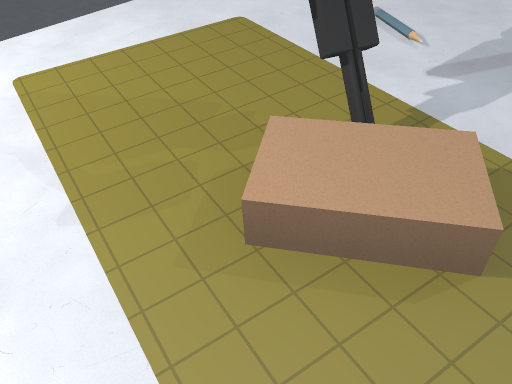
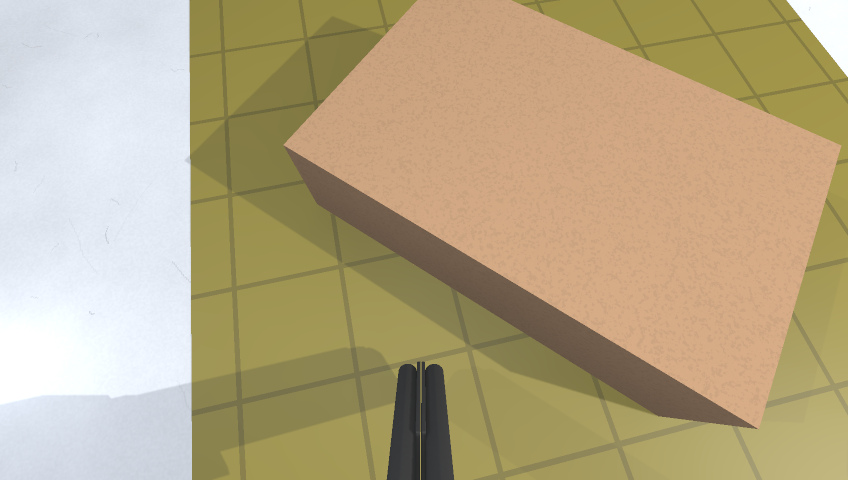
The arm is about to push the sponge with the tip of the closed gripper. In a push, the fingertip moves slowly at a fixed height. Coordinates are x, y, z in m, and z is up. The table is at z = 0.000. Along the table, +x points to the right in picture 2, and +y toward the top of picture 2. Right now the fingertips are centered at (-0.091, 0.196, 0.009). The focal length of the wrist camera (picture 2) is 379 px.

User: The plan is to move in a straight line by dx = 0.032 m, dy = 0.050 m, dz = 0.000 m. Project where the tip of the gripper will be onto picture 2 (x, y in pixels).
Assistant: (535, 196)

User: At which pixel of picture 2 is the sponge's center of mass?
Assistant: (544, 178)

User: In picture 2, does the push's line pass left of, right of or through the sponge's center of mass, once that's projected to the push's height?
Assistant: Through it

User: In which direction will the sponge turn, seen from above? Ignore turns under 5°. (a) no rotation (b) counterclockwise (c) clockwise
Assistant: a

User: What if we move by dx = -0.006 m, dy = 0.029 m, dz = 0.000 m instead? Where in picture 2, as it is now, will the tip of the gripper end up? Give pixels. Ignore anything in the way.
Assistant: (399, 269)

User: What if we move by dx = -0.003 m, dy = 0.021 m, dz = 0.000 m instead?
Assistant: (411, 299)

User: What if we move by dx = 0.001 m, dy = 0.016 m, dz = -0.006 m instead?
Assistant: (423, 320)
